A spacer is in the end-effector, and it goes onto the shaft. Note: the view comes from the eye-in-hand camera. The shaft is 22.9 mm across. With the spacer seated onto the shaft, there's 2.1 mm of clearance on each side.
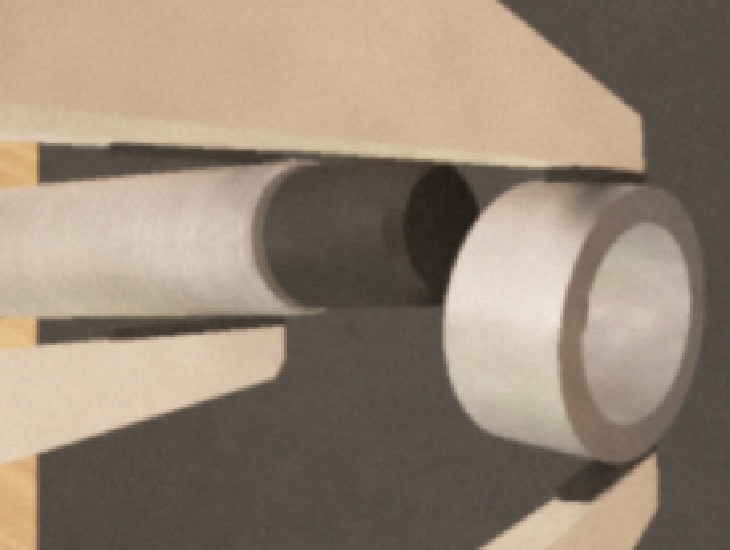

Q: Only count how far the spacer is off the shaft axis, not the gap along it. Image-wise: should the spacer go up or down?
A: Up
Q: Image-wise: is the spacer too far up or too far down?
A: Too far down
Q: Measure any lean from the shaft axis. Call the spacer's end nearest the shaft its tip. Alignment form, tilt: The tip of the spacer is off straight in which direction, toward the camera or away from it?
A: The tip is off straight by 7° away from the camera.
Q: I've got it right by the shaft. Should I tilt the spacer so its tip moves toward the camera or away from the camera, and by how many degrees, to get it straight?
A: Tip toward the camera, 7°
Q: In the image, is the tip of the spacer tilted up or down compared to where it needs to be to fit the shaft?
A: up
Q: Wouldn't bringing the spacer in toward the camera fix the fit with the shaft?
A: Yes
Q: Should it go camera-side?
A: Yes.
